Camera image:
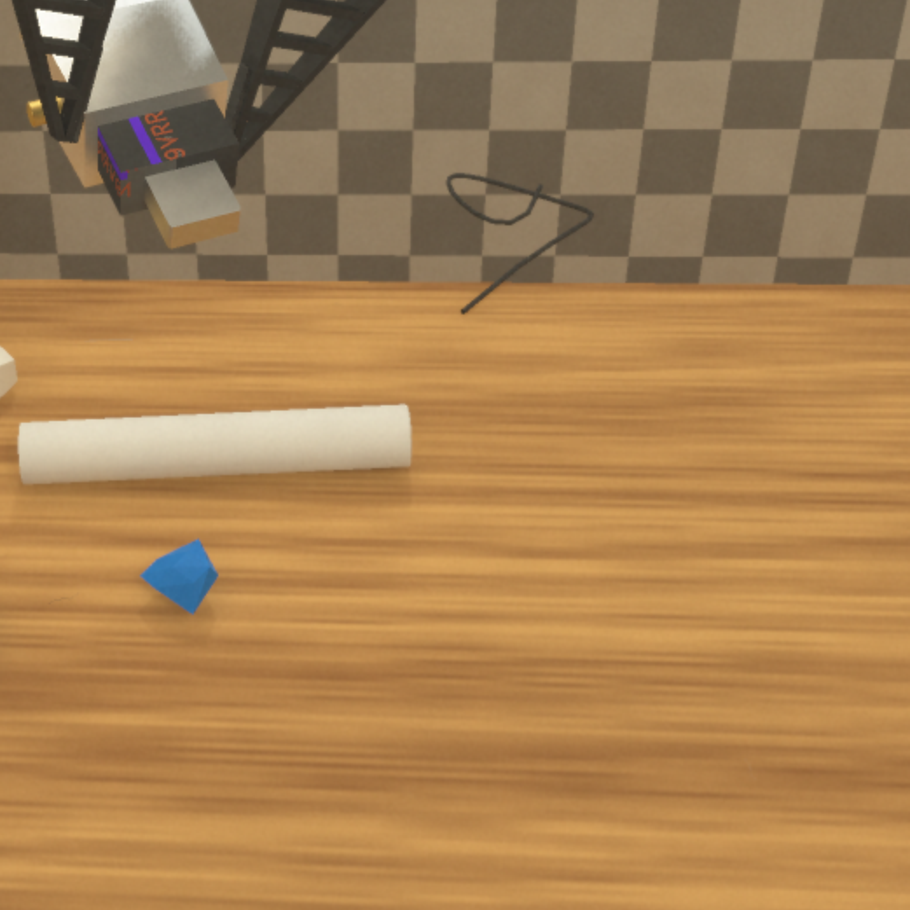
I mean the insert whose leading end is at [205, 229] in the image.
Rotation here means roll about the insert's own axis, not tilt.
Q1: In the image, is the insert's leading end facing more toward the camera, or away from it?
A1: toward

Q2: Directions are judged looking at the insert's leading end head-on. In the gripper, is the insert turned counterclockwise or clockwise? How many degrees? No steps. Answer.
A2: counterclockwise, 25.5°

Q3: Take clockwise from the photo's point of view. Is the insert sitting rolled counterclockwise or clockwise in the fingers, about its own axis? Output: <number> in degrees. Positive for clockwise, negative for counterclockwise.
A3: -25.5
